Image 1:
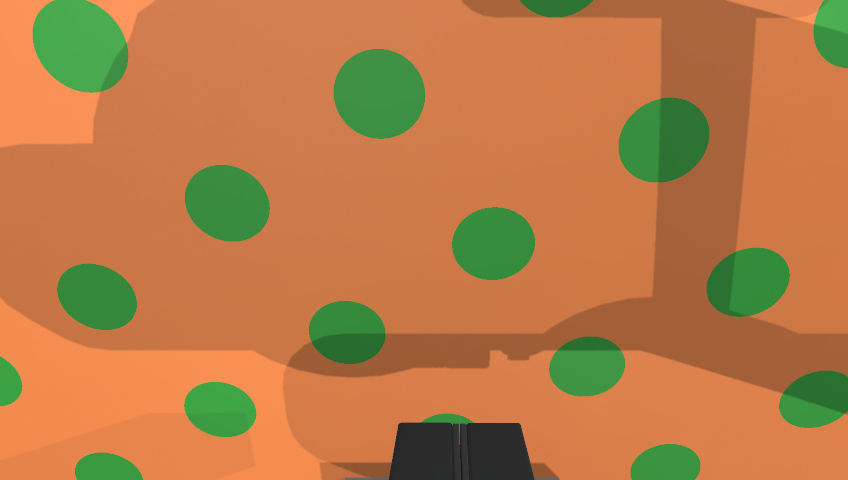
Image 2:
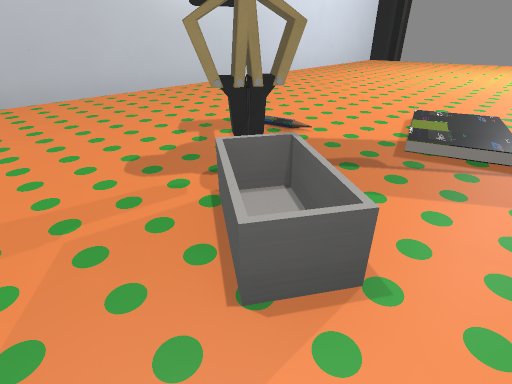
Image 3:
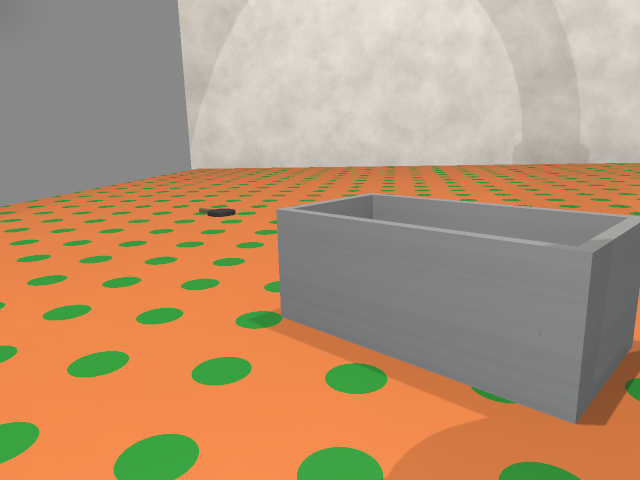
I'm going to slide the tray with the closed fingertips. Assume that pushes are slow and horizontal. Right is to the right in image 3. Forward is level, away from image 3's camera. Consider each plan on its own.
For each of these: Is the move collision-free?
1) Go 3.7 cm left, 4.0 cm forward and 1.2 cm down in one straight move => No.
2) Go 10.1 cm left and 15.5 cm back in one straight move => Yes.
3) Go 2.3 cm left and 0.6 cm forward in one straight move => Yes.
